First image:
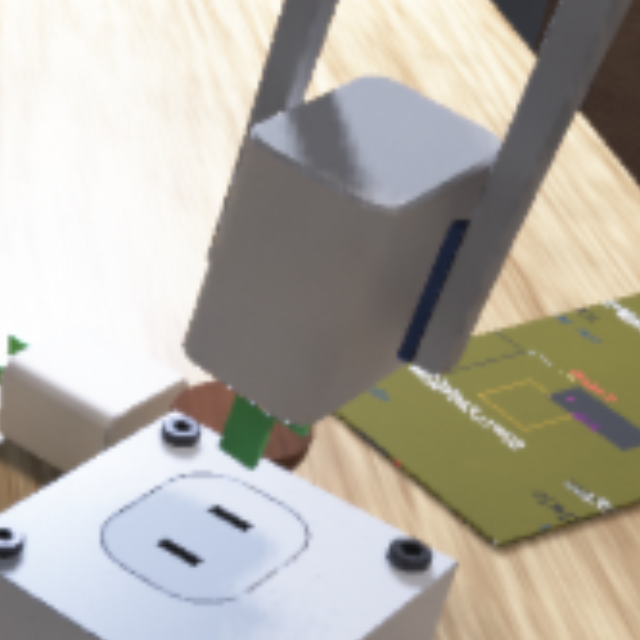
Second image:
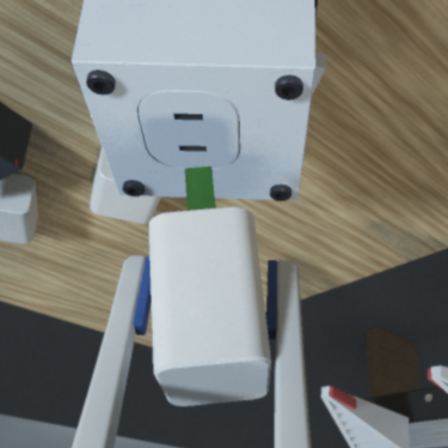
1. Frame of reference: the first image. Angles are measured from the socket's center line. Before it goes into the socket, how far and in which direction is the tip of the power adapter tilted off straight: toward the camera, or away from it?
4° away from the camera
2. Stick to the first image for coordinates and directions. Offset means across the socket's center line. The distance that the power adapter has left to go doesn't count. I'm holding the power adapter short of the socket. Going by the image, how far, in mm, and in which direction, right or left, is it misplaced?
5.2 mm, right
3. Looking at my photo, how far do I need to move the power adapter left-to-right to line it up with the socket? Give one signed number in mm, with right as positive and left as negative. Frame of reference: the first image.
-5.2 mm
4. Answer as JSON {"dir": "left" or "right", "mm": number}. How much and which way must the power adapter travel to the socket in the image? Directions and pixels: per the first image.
{"dir": "left", "mm": 5.2}
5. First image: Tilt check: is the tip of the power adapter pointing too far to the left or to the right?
left
